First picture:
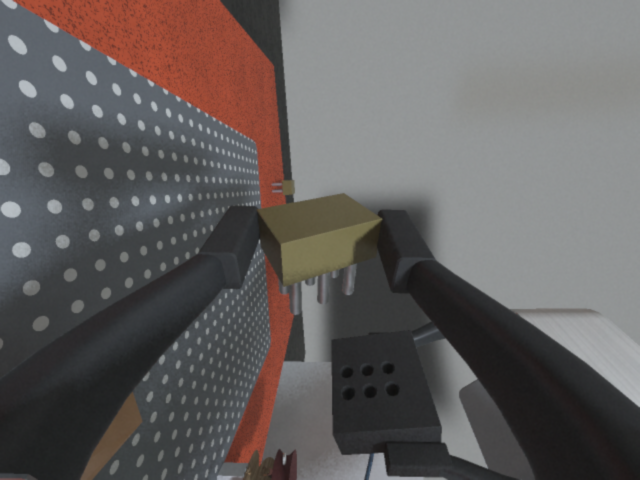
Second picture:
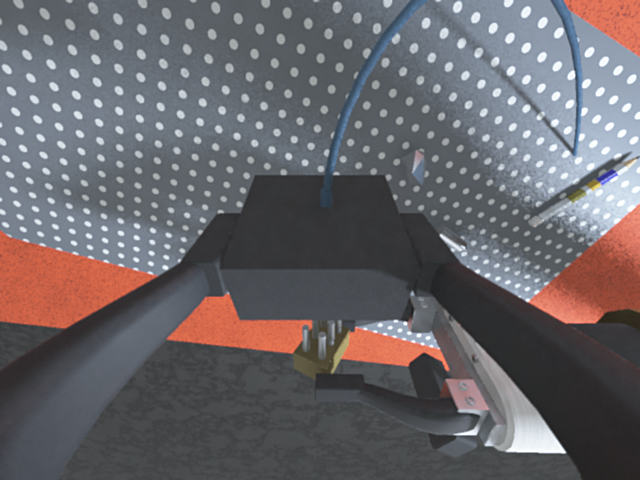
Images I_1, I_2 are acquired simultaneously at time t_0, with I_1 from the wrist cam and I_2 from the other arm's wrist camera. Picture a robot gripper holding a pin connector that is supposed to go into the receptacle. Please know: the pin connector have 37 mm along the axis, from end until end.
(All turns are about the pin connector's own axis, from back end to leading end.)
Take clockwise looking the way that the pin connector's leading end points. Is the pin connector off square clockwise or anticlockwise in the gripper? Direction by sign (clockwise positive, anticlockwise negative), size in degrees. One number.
-28
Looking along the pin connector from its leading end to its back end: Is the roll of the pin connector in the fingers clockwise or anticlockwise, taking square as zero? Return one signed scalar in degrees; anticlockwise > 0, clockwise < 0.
-28
